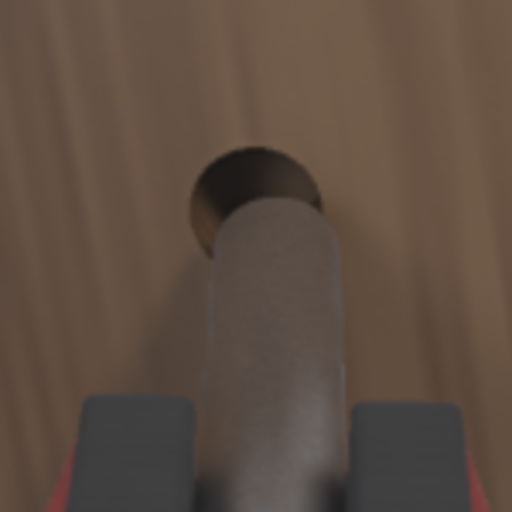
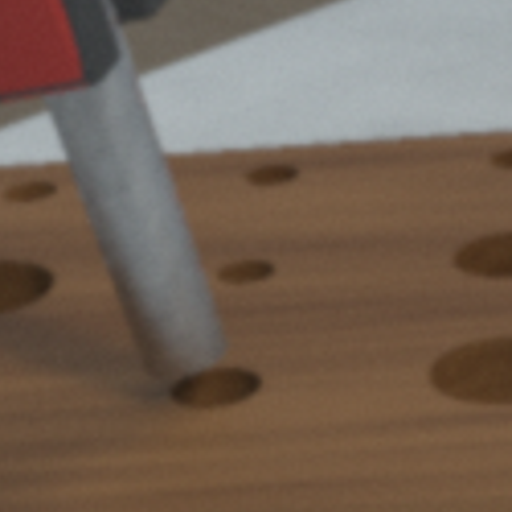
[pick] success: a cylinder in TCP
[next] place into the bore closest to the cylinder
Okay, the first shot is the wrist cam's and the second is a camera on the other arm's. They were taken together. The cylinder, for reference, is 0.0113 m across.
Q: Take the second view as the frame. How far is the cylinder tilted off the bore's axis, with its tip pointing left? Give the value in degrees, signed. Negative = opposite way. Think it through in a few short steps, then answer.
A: Tip at [186, 356]
30 mm back along its center line: [107, 135]
If it were straight, that would be at [150, 125]
The difference has a component of 43.8 px left
At about 8.34 px/mm, that's 43.8 / 8.34 = 5.3 mm
Its tail end leans asin(5.3 / 30) = 10° that way, so its tip points right
=> -10
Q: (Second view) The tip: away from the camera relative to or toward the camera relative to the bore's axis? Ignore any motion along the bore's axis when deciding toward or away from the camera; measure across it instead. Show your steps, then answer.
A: The second view: tip at [186, 356], bore at [215, 387]
The first view: tip at [277, 255], bore at [256, 212]
Let g be the gap along the axis, d the offset away from the second view's camera, and s the offset to the right in the second view
s ≈ -3.1 mm
In the second view it looks 4.3 mm out along the axis: 0.91 g + 0.41 d = 4.3
In the first view it looks 2.9 mm across the axis (right is positive): -0.8 d - 0.6 s = 2.9
Solving: g = 5.3 mm, d = -1.3 mm
=> toward
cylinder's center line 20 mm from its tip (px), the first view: [274, 361]
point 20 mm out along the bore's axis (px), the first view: [235, 275]
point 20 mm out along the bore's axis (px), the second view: [193, 239]
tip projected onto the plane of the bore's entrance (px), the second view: [192, 395]
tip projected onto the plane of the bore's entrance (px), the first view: [281, 239]
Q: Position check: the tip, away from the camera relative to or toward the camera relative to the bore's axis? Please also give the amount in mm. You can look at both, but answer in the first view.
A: away, 1.7 mm
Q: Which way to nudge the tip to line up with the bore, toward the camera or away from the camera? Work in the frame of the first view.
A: toward
